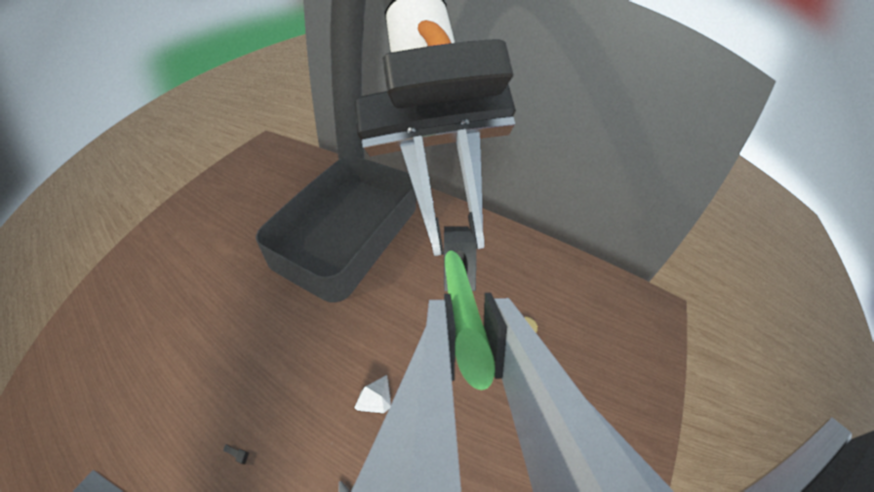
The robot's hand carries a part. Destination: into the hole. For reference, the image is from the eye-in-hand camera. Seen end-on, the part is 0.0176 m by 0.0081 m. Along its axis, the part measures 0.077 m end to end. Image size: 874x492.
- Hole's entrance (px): (460, 267)
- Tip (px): (455, 269)
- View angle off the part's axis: 16.2°
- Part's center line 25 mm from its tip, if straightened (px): (457, 287)
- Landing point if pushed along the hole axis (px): (453, 257)
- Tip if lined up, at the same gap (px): (462, 281)

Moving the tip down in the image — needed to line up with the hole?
Yes

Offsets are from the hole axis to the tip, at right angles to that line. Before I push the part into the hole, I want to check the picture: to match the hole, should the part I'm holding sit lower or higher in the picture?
lower

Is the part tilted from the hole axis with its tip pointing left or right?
Left

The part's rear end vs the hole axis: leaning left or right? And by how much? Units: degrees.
1.6° right

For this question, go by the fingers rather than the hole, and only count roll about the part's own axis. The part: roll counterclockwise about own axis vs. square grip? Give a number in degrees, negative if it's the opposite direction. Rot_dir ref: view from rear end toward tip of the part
16.8

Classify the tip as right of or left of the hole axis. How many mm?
3.5 mm left

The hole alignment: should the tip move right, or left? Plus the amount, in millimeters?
3.5 mm right

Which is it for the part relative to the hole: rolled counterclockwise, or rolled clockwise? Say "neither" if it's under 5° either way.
Counterclockwise

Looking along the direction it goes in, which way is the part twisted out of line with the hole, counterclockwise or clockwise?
It's twisted 16.8° counterclockwise out of line.
